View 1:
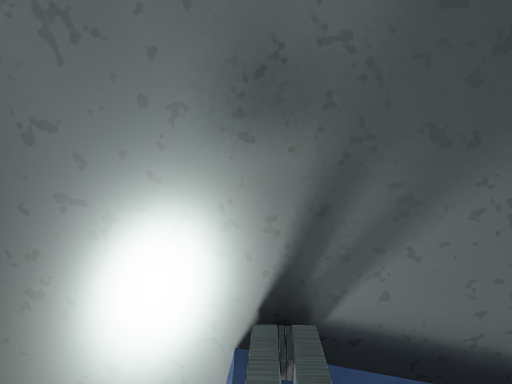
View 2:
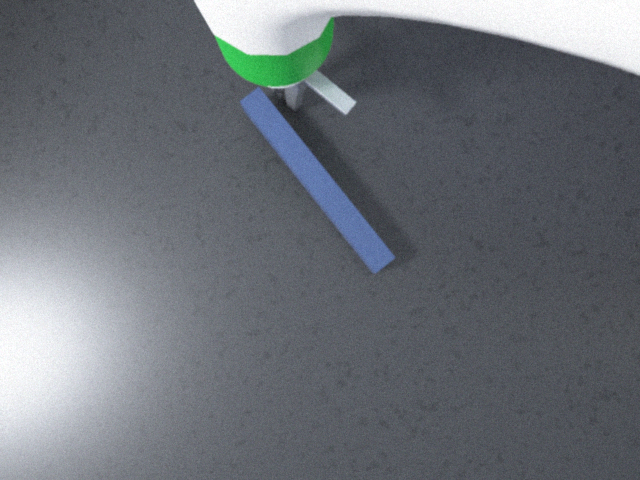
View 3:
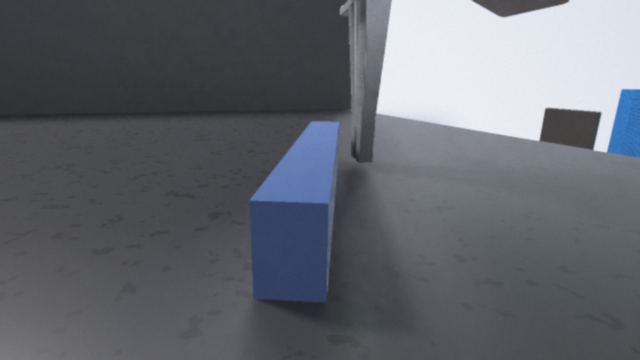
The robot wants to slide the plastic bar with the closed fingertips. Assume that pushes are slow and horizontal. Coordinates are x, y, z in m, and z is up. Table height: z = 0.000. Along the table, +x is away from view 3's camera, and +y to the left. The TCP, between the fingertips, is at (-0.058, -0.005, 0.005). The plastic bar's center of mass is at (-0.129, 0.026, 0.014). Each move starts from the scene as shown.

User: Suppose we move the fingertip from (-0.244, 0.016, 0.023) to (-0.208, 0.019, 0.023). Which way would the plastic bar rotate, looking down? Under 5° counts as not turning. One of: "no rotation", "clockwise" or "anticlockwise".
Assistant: no rotation

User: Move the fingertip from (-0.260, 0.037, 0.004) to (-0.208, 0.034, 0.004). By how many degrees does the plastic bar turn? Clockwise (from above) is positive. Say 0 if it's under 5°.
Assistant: 0

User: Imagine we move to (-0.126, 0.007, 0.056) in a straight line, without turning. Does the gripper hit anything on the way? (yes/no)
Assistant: no
